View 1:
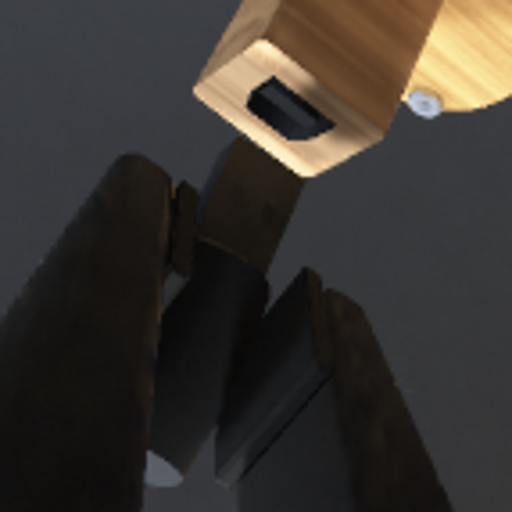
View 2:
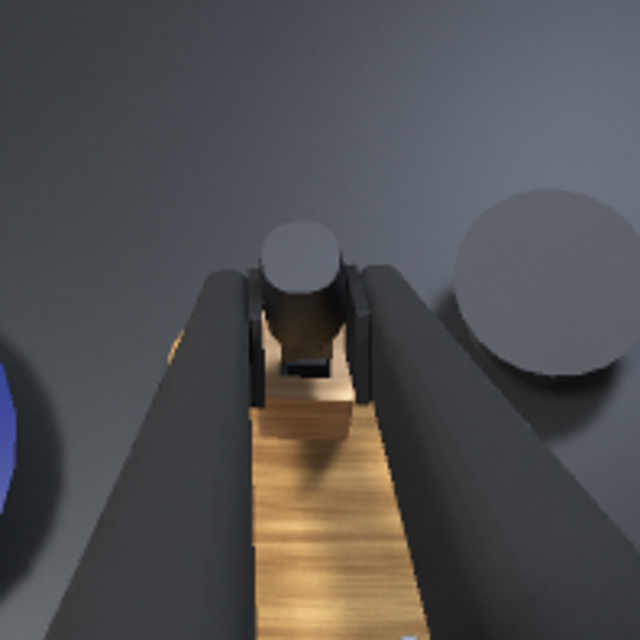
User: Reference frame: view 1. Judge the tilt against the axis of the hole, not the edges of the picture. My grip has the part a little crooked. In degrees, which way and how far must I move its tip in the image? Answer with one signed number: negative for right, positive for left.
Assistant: -2°
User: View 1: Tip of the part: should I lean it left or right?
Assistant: Right.
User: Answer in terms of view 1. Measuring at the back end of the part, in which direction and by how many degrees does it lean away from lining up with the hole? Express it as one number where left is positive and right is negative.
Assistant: -2°
